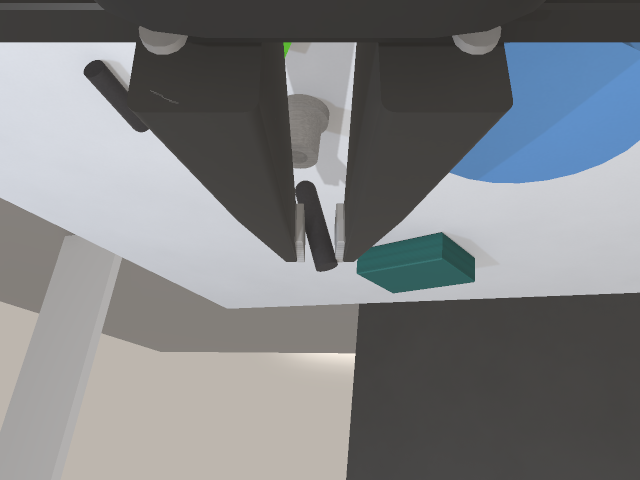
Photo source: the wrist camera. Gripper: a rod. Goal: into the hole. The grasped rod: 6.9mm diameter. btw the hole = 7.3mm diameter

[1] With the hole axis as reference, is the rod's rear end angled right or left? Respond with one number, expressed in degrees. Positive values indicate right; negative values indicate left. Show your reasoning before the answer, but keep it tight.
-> Tip at (303, 182)
30 mm back along its center line: (326, 266)
If it were straight, that would be at (291, 268)
The difference has a component of 34.5 px right
At about 3.29 px/mm, that's 34.5 / 3.29 = 10.5 mm
Its rear end leans asin(10.5 / 30) = 20° that way, so its tip points left
Final answer: 20
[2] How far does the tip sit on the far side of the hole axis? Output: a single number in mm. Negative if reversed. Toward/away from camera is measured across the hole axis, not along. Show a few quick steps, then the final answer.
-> Tip at (303, 182), hole at (296, 157)
Gap along the axis ≈ 6.0 mm
Pushed straight in, it lands at (305, 166)
Its miss has a component of 8.0 px farther from the camera
Scale that way ≈ 1.63 px/mm
Offset = 8.0 / 1.63 = 4.9 mm
Final answer: 4.9
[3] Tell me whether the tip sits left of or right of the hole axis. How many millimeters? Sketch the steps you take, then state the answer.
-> Tip at (303, 182), hole at (296, 157)
Gap along the axis ≈ 6.0 mm
Pushed straight in, it lands at (305, 166)
Its miss has a component of 10.1 px right
Scale that way ≈ 3.07 px/mm
Offset = 10.1 / 3.07 = 3.3 mm
Final answer: 3.3 mm right
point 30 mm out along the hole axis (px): (284, 242)
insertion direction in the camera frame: [0.10, -0.91, 0.40]
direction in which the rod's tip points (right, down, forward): [-0.25, -0.90, 0.37]
